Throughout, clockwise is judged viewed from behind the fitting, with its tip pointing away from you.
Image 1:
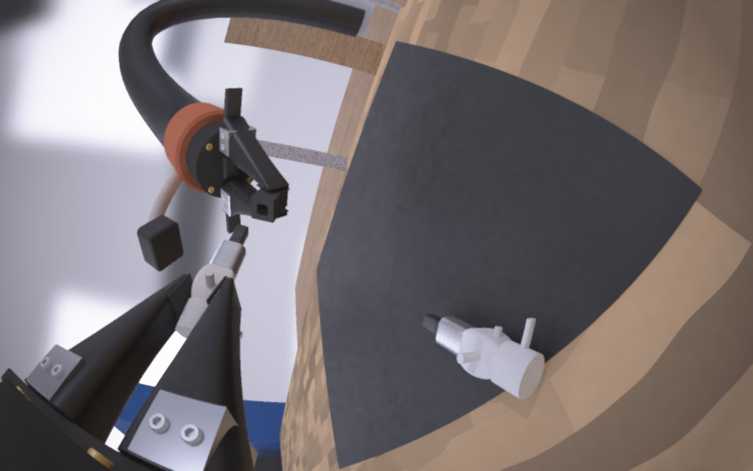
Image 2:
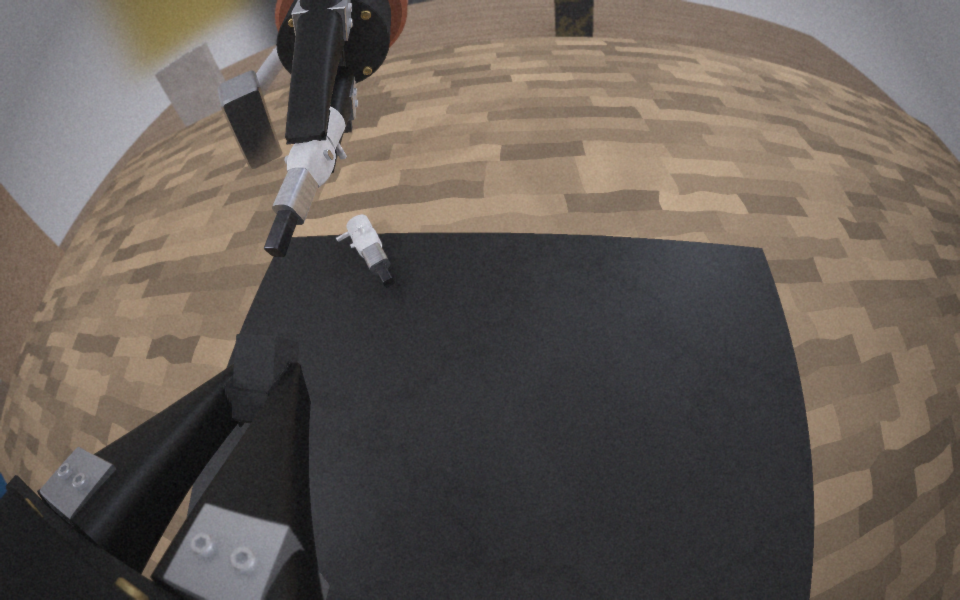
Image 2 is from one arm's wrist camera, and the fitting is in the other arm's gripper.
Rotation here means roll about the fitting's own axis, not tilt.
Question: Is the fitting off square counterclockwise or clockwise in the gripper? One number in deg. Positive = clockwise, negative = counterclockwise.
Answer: 18
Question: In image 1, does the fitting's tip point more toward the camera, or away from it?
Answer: away
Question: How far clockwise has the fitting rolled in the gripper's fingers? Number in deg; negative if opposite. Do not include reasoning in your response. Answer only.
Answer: 18
